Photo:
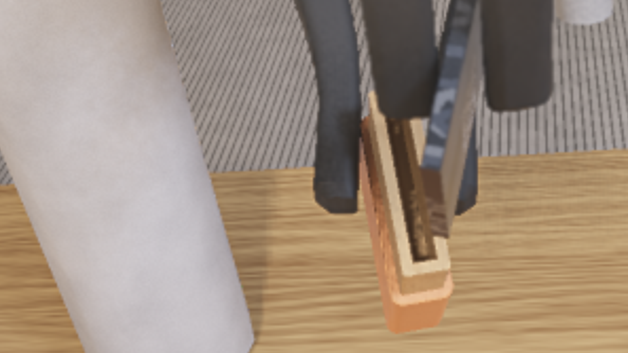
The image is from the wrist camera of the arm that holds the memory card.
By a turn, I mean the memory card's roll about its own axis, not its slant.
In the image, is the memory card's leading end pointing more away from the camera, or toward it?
away
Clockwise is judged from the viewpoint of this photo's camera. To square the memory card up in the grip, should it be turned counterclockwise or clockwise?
counterclockwise
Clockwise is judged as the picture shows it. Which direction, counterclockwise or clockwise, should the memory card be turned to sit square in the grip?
counterclockwise
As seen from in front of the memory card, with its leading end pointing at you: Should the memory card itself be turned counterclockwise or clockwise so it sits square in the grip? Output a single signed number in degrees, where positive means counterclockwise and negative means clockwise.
-15.7
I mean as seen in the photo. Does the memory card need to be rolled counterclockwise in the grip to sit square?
yes
